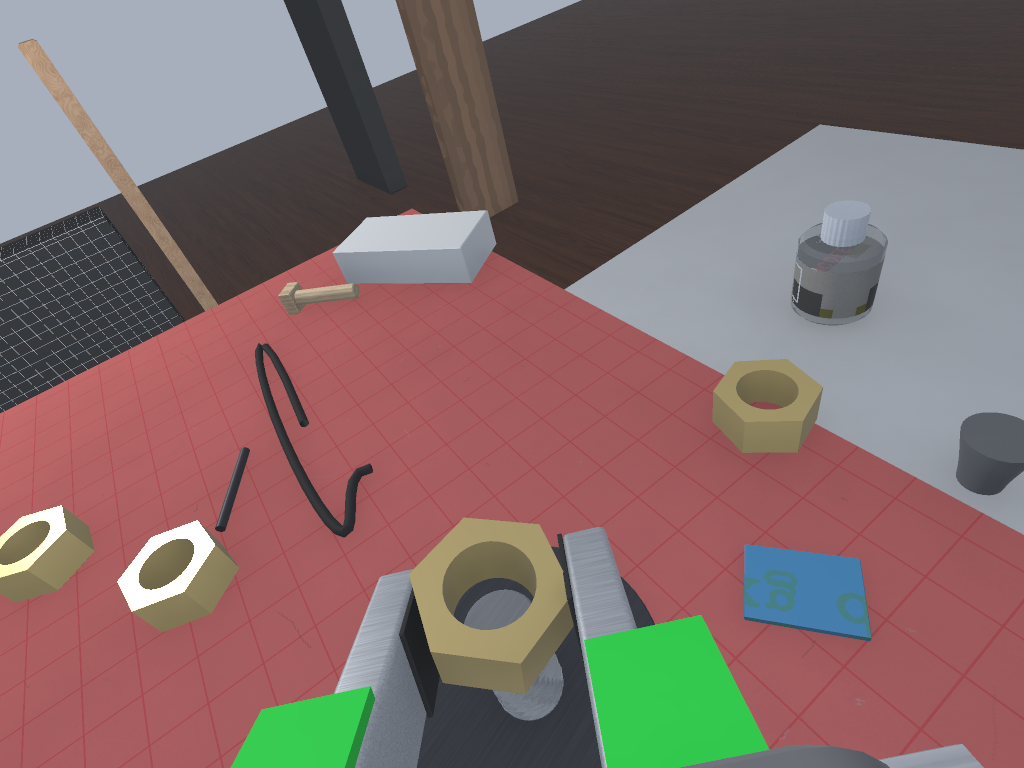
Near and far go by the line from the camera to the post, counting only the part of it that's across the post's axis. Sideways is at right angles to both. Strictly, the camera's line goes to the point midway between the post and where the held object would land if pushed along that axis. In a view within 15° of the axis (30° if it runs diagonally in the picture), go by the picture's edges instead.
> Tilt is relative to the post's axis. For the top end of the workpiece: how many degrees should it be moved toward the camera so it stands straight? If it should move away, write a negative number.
-4°
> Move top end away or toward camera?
away
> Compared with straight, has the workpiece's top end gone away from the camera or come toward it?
Toward
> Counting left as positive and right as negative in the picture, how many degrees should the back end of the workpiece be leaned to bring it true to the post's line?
7°
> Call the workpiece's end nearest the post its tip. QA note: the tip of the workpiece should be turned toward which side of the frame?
Right
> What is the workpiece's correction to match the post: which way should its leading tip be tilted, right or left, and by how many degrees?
Right, 7 degrees
